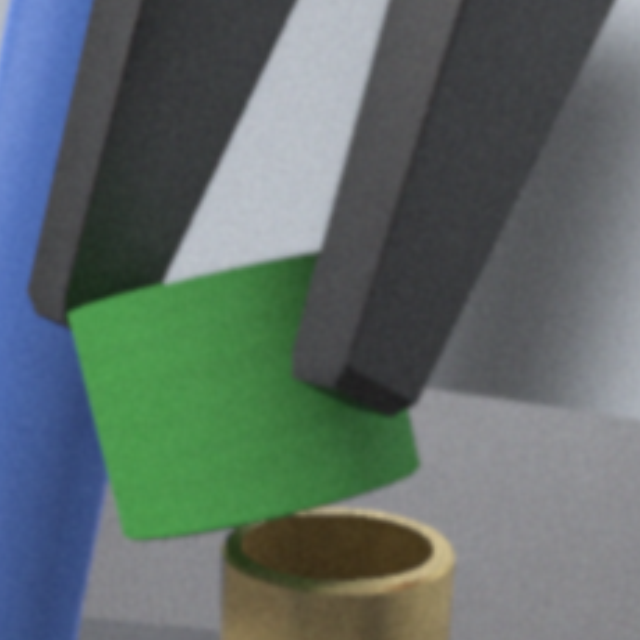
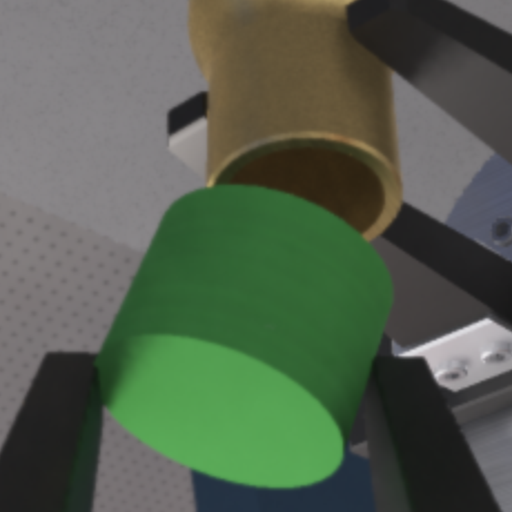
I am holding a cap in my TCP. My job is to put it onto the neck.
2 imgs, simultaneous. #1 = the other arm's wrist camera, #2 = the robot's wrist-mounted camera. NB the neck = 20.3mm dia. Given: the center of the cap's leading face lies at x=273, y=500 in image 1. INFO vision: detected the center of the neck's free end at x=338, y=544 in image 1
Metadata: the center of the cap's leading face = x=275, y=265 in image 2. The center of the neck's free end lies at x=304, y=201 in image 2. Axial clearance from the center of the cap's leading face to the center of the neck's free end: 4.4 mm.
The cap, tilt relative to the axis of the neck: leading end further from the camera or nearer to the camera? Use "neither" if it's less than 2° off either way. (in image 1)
Nearer
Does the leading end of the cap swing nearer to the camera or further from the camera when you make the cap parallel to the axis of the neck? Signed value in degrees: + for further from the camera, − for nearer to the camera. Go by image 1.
12
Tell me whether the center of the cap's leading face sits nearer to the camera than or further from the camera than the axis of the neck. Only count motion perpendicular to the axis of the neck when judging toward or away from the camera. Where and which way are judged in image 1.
Nearer
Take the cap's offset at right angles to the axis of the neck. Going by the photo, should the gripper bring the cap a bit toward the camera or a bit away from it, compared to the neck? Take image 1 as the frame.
A bit away from the camera, 2 mm.
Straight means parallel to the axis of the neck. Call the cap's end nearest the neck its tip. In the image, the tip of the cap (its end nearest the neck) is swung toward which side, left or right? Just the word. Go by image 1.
right
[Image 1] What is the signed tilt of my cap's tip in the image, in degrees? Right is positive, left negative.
15°
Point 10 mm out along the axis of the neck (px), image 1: x=342, y=432
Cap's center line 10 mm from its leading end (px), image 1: x=245, y=384
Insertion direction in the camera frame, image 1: [-0.03, 0.95, 0.31]
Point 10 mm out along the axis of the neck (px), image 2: x=307, y=279
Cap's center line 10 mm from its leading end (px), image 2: x=244, y=343
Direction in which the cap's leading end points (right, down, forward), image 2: [0.31, -0.75, 0.59]
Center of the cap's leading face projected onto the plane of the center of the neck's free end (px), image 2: x=274, y=232
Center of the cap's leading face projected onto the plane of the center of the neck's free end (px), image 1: x=272, y=550
